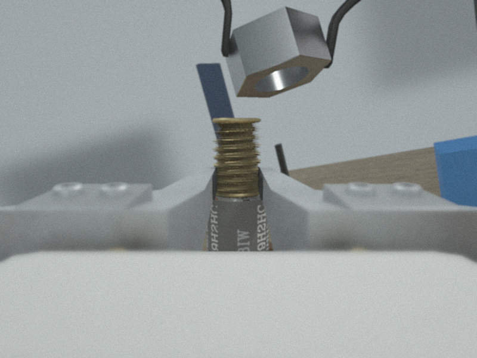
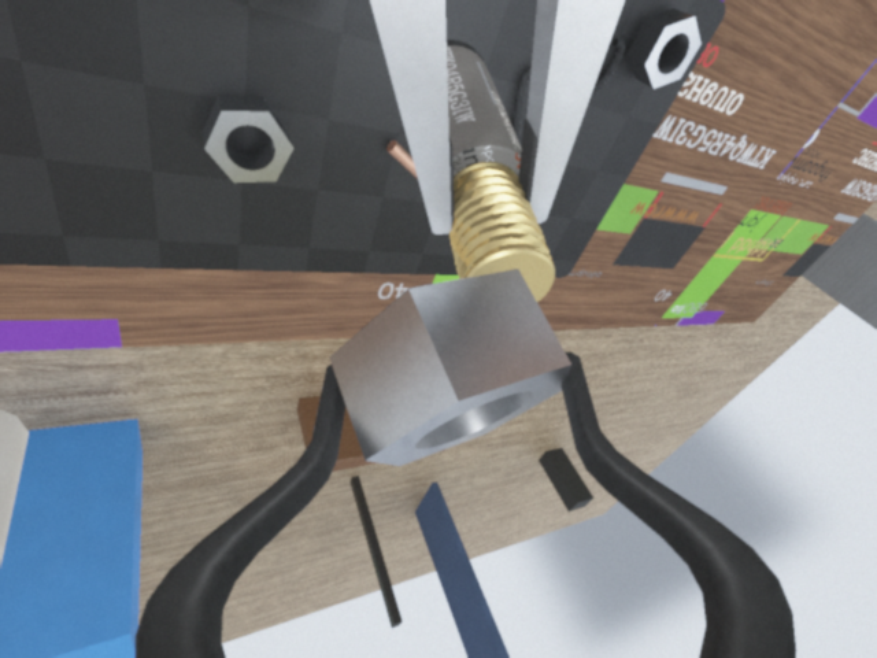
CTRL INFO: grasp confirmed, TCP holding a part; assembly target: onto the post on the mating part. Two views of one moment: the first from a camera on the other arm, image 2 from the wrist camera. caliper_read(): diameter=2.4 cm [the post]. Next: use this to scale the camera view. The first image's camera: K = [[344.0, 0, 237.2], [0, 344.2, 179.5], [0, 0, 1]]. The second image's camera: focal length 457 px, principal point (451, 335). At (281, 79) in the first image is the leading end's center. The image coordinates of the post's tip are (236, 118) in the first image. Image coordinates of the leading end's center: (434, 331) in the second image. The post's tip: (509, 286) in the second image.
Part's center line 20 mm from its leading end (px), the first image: (269, 38)
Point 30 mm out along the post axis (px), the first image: (235, 52)
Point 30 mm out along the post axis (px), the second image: (542, 392)
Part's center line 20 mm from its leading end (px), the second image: (474, 419)
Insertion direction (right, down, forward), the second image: [-0.15, -0.79, 0.59]
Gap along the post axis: 16.5 mm
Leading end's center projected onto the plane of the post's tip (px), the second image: (425, 274)
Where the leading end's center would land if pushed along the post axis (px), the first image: (281, 117)
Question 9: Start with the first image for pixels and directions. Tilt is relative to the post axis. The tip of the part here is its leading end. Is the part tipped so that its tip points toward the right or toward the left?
Its tip points toward the right.
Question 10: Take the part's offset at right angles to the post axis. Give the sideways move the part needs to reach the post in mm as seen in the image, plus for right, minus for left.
-20.7 mm
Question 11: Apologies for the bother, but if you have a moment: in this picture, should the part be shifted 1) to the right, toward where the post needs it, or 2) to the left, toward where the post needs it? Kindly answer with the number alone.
2
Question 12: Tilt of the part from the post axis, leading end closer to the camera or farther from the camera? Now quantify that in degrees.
Closer, 13.2°
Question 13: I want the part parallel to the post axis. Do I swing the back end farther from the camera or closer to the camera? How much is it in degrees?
Closer, 13.2°
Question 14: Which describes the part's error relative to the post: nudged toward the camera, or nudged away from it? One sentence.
It's nudged toward the camera.
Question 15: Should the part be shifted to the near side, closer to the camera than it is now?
No
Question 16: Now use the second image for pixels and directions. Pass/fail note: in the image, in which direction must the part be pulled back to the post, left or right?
Right
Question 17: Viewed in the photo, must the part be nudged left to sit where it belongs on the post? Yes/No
No
